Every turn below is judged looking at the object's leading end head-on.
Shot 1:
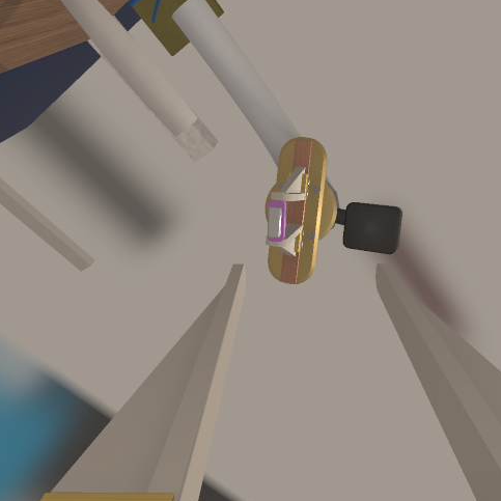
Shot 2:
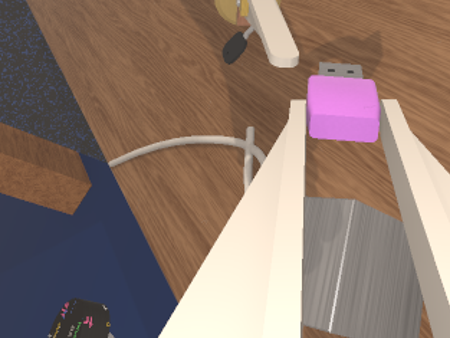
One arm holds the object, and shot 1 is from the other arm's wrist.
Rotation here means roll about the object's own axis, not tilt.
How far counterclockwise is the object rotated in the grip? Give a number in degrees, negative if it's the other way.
4.5
